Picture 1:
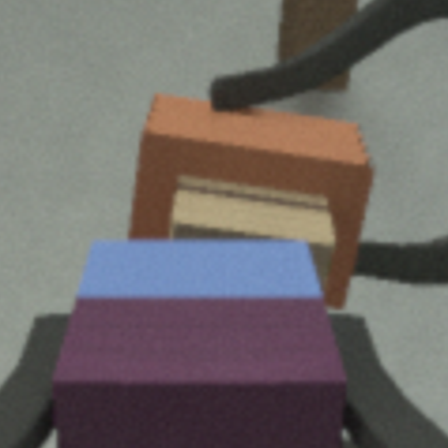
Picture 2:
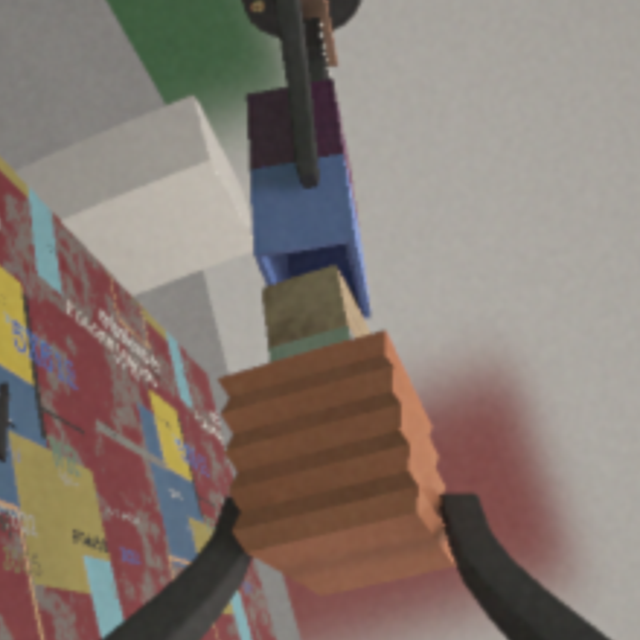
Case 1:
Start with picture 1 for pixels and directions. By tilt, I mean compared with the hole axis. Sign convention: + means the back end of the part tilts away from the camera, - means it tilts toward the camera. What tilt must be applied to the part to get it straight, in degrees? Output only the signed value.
+3

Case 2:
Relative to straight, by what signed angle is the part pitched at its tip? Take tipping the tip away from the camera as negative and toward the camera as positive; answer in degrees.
-3°

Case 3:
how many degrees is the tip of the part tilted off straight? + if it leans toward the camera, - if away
-3°

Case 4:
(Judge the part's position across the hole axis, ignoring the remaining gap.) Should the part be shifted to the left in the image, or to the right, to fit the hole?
It should be shifted to the left.

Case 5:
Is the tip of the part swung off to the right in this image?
No.
